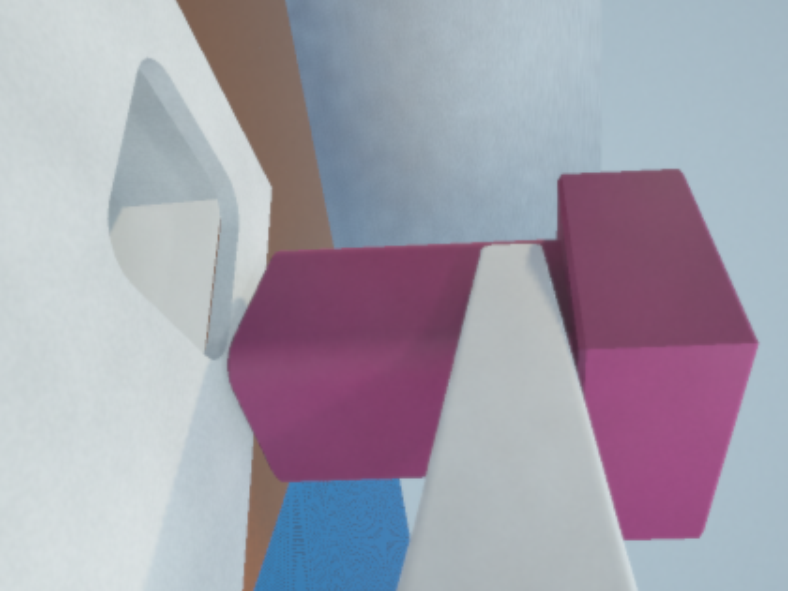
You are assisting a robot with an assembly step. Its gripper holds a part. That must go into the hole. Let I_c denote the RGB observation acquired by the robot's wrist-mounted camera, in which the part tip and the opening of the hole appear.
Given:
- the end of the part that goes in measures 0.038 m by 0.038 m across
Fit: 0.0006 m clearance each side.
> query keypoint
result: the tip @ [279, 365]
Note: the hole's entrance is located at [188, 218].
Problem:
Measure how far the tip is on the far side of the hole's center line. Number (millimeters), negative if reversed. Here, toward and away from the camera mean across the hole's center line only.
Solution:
25
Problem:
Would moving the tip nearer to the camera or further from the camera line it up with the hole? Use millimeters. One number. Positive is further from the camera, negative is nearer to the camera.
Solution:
-25
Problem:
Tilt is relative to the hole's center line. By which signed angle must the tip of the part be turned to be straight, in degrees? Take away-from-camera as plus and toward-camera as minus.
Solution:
-5°
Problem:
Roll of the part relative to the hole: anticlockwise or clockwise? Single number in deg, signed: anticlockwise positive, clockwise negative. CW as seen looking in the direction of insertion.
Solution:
-22
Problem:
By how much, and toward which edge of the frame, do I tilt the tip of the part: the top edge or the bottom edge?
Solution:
3° toward the bottom edge
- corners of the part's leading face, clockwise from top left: [277, 243], [319, 365], [281, 490], [219, 365]
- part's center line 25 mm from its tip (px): [399, 360]
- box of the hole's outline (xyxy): [98, 34, 242, 374]
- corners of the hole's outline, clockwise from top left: [144, 34], [242, 198], [224, 374], [98, 251]
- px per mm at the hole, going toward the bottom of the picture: 6.2
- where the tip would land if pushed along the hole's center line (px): [260, 367]
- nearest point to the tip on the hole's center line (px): [212, 216]
